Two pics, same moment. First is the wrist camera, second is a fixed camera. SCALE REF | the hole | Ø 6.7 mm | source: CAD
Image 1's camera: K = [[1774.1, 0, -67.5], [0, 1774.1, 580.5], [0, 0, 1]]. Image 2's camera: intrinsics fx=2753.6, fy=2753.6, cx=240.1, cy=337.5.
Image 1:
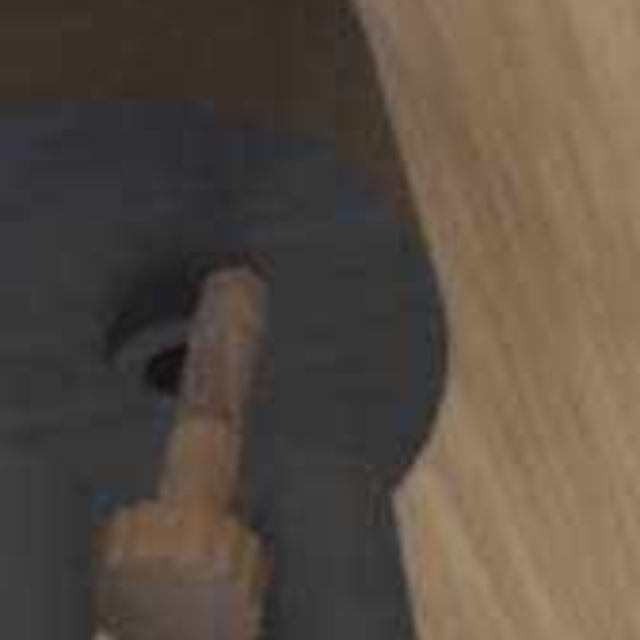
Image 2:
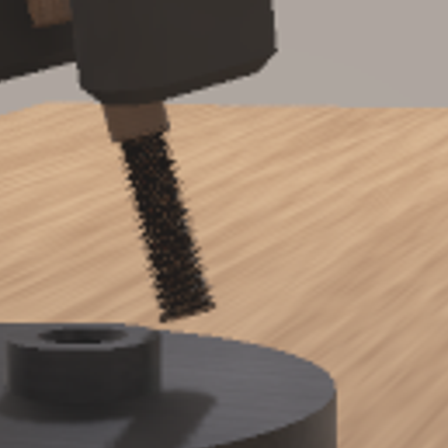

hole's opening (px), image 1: [184, 377]
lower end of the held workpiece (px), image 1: [235, 294]
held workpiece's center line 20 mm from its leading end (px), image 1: [200, 464]
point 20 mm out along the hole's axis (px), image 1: [206, 534]
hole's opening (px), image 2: [82, 335]
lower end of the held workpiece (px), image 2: [188, 315]
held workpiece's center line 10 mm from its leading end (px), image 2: [161, 213]
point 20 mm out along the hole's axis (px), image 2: [78, 121]
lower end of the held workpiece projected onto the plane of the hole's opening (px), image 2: [188, 323]
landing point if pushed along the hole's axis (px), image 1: [234, 287]

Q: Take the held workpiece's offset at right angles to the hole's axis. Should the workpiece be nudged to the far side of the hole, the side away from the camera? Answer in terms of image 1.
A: Yes

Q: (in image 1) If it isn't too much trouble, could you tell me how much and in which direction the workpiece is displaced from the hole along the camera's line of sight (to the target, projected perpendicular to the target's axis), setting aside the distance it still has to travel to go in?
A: 9.8 mm toward the camera

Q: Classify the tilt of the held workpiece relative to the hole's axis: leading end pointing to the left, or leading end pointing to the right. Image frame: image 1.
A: right

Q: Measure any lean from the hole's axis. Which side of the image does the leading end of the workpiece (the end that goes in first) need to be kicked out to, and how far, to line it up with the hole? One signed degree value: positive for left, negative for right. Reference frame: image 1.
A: 15°

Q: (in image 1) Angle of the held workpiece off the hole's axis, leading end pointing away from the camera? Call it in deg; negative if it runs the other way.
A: -2

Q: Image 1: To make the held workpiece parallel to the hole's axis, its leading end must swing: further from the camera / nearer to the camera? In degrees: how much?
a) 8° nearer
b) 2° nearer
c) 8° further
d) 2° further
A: d
